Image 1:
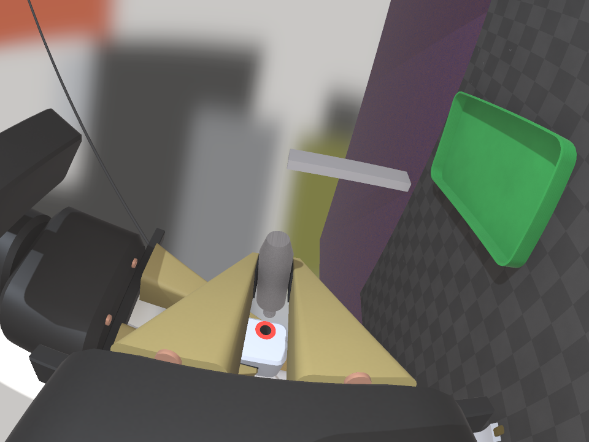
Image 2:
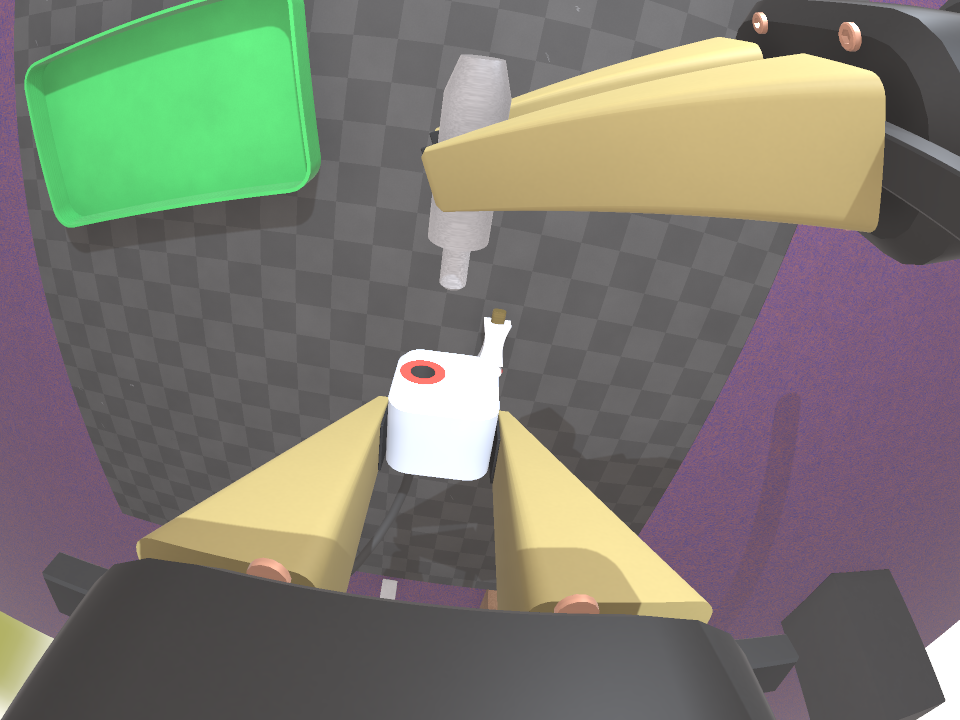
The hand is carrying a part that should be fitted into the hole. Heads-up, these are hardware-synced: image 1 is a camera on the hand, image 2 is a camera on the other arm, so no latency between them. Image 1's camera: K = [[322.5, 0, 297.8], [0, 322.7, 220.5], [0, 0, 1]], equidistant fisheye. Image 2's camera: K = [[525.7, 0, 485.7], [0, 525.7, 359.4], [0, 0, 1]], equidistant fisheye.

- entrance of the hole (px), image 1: (265, 330)
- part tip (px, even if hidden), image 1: (269, 313)
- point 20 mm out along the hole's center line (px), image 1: (273, 309)
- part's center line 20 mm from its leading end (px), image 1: (272, 286)
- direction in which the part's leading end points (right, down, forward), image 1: [-0.13, 0.75, 0.65]
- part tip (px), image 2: (452, 286)
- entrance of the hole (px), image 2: (422, 371)
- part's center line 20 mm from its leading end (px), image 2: (463, 195)
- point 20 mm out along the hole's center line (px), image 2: (430, 292)
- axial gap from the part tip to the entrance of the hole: 22.9 mm
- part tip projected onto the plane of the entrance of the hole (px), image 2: (441, 378)
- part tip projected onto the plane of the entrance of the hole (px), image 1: (260, 336)
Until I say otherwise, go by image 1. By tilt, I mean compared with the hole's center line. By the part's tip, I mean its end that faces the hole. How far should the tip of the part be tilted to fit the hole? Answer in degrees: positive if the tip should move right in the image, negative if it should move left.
-7°
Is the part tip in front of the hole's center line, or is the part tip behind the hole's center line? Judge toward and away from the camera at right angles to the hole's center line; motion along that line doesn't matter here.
in front
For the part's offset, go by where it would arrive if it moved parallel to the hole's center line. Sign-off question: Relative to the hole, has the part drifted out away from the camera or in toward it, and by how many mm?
In toward the camera, 4.7 mm
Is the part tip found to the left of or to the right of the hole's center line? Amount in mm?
1.1 mm left
